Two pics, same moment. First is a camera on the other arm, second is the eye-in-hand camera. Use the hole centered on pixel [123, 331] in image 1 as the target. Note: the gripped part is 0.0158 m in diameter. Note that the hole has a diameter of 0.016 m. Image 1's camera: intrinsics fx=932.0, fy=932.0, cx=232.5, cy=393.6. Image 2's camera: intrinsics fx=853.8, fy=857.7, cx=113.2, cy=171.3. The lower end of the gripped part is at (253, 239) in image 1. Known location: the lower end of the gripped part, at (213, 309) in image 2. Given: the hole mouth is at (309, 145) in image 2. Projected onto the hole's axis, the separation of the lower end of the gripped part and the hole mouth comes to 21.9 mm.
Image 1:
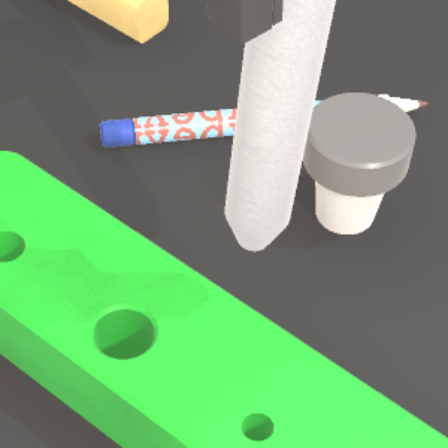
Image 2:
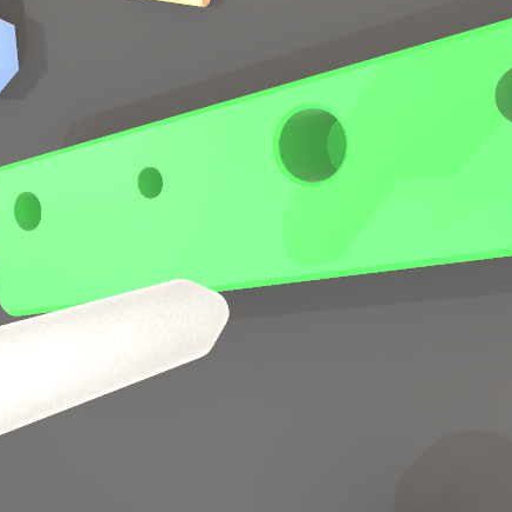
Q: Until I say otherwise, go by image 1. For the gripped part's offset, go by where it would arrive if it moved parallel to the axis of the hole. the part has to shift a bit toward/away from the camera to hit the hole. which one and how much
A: toward, 12 mm
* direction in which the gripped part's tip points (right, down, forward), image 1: [-0.09, 0.53, 0.84]
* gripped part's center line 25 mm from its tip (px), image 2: (133, 335)
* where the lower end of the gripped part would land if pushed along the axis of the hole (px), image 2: (267, 294)
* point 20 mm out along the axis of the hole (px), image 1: (118, 281)
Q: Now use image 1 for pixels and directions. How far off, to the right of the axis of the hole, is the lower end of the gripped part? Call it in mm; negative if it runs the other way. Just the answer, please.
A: 33
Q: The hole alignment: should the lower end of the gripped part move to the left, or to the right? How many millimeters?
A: 33 mm left
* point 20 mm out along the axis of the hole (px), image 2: (262, 145)
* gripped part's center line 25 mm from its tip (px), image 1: (265, 164)
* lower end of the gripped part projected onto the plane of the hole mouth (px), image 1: (248, 295)
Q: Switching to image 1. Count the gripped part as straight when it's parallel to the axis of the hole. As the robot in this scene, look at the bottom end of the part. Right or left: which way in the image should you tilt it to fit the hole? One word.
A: right
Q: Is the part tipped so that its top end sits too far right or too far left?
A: right
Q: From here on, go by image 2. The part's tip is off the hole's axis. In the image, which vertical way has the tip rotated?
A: Up
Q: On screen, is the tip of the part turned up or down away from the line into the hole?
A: up
